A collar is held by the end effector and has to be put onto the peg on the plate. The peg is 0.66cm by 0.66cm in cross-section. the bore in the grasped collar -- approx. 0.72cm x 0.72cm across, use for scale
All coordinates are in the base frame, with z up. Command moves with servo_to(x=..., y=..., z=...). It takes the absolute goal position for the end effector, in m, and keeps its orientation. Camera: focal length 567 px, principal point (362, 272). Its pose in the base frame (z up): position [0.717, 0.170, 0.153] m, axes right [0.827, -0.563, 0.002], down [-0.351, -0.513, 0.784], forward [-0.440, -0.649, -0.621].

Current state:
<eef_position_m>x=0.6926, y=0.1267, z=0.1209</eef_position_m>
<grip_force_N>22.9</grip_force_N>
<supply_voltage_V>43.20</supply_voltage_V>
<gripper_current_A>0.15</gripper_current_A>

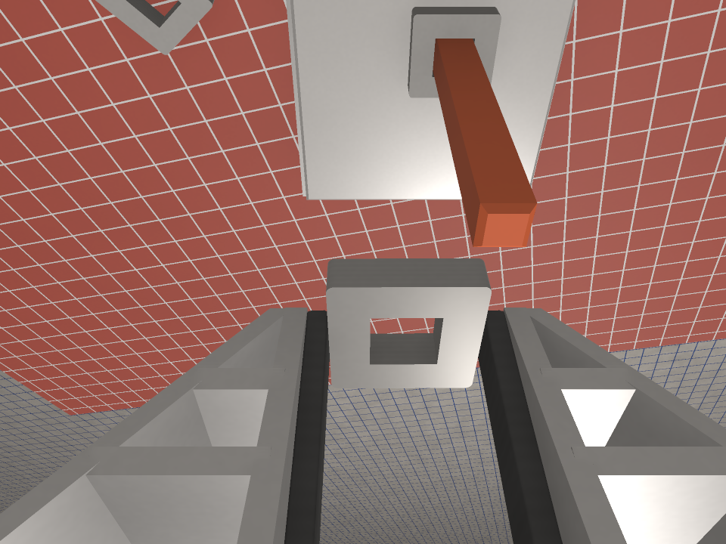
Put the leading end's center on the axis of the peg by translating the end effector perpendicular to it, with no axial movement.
servo_to(x=0.7046, y=0.1221, z=0.1204)
